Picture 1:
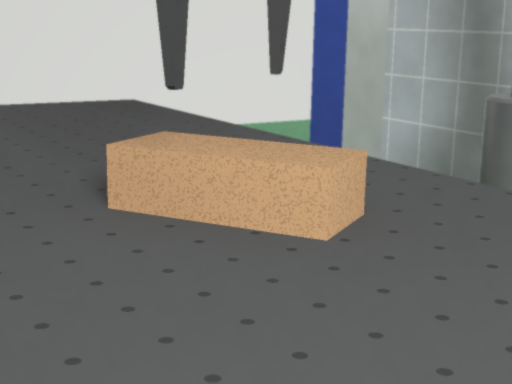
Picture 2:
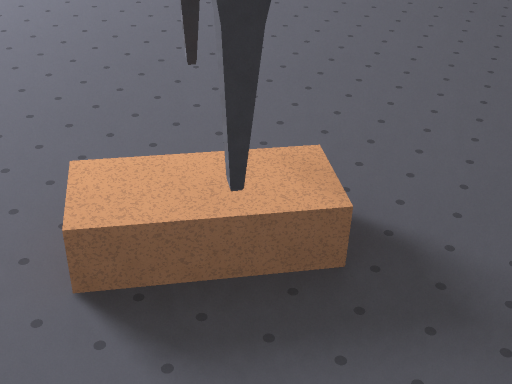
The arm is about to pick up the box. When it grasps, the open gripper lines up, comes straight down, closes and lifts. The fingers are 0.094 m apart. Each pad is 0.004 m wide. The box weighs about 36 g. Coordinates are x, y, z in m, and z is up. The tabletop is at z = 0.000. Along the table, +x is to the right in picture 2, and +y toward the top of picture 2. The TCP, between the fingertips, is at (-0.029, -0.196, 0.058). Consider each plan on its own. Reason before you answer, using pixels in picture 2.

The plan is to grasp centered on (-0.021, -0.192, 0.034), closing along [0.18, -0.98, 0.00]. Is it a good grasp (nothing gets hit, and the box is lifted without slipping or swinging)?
Open fingertips: (216, 112) and (253, 237)
Their height above the table: 0.034 m
Way in: clear.
Between the pads: nothing. They close 0.005 m short of it.
Answer: No

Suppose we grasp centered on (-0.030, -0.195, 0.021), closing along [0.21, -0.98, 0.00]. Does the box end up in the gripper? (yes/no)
Open fingertips: (192, 140) and (229, 272)
Their height above the table: 0.021 m
Way in: clear.
The fingers overlap it by 0.008 m from their tips.
Width at the pads: 0.046 m
Once gripped, the pads press on it head-on.
Weight: about 36 g
Center of mass: (205, 213), 0.001 m horizontally from the middle of where it's gripped
The pads can hold that.
Answer: yes

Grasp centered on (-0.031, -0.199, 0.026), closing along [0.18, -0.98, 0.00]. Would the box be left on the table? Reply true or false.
Open fingertips: (192, 134) and (221, 269)
Their height above the table: 0.026 m
Way in: clear.
The fingers overlap it by 0.003 m from their tips.
Width at the pads: 0.047 m
Once gripped, the pads press on it head-on.
Weight: about 36 g
Center of mass: (205, 213), 0.001 m horizontally from the middle of where it's gripped
The pads can hold that.
Answer: false

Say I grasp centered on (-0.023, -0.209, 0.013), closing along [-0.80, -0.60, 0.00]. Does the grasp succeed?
Open fingertips: (113, 281) and (316, 197)
Their height above the table: 0.013 m
Way in: a finger hits the box at (328, 161).
Answer: No

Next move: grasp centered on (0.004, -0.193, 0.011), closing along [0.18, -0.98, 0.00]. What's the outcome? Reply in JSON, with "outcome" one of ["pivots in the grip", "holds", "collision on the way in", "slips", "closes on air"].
Open fingertips: (270, 159) and (322, 294)
Their height above the table: 0.011 m
Way in: clear.
The fingers overlap it by 0.018 m from their tips.
Width at the pads: 0.046 m
Once gripped, the pads press on it head-on.
Weight: about 36 g
Center of mass: (205, 213), 0.036 m horizontally from the middle of where it's gripped
The pads can hold that.
Answer: {"outcome": "holds"}

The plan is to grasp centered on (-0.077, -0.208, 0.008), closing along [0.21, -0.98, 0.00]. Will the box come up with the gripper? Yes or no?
Open fingertips: (87, 177) and (87, 325)
Their height above the table: 0.008 m
Way in: clear.
The fingers overlap it by 0.021 m from their tips.
Width at the pads: 0.047 m
Once gripped, the pads press on it head-on.
Weight: about 36 g
Center of mass: (205, 213), 0.047 m horizontally from the middle of where it's gripped
The pads can hold that.
Answer: Yes

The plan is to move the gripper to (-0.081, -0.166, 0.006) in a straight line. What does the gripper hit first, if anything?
Path of the gripper's tip: (209, 113) to (99, 186)
Height above the table: 0.058 m to 0.006 m
After 0.046 m, a finger hits the box at (153, 222).
Answer: The box
